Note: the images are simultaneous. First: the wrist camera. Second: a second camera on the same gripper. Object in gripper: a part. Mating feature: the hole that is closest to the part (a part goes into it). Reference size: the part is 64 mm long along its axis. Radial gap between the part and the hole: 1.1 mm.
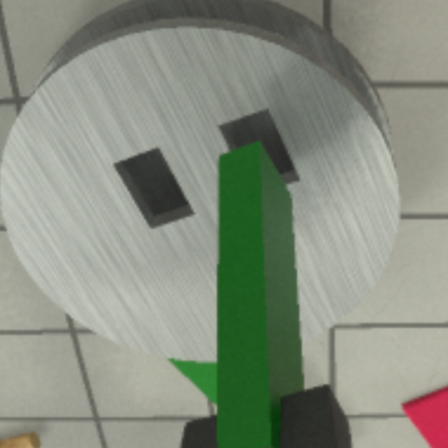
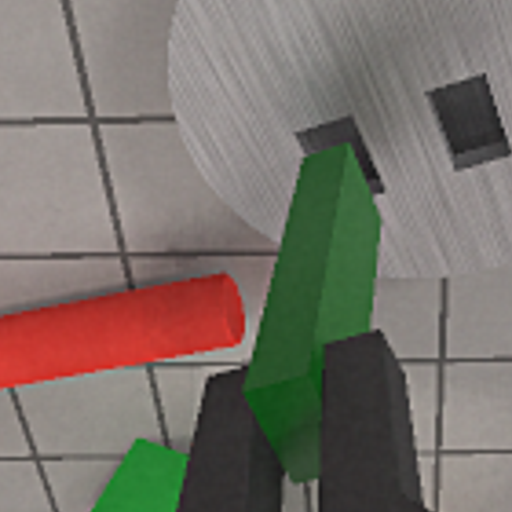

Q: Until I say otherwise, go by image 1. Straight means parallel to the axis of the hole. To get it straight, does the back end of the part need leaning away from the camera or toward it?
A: Toward the camera
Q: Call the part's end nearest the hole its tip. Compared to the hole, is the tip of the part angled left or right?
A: Left.
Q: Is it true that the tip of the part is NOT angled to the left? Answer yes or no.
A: no
